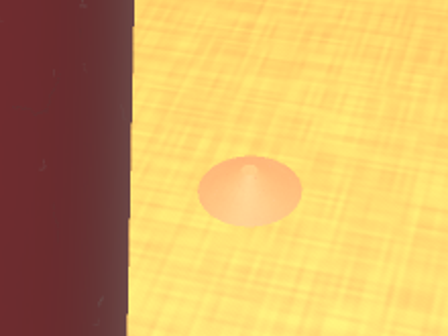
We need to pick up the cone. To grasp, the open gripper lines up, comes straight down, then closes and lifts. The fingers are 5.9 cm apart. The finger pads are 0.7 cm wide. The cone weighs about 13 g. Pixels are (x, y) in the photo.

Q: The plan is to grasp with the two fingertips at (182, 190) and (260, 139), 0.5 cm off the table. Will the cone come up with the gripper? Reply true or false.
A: false
